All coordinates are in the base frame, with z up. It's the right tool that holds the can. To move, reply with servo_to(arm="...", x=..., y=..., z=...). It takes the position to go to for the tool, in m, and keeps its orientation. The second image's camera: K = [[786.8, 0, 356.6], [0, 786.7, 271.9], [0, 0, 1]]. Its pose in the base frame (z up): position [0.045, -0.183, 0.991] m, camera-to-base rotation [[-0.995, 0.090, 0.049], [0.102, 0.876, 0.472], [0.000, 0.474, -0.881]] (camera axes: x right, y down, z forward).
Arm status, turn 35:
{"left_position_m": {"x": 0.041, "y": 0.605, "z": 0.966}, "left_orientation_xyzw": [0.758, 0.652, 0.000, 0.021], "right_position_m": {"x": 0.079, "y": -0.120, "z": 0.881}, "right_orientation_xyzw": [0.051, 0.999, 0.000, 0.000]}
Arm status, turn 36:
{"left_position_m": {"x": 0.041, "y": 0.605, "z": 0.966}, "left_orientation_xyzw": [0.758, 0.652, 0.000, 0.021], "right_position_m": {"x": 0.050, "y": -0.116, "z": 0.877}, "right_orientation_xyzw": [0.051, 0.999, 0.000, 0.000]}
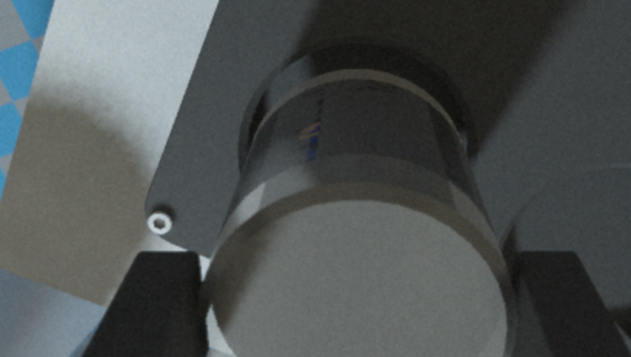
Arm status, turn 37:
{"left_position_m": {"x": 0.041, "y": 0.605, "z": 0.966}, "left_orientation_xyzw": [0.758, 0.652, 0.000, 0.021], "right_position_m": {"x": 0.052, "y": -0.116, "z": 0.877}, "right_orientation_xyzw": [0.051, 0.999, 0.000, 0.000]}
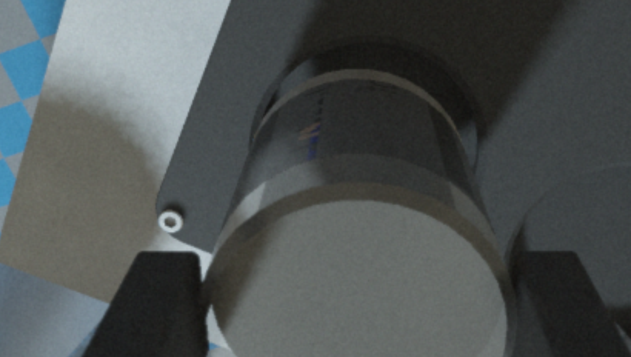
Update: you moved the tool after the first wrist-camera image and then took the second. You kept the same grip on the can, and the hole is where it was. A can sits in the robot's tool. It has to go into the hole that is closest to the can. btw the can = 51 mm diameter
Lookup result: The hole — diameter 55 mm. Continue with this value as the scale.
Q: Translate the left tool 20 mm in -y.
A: servo_to(arm="left", x=0.041, y=0.585, z=0.966)

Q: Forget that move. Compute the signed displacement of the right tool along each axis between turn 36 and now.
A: {"x": 0.002, "y": 0.000, "z": 0.000}
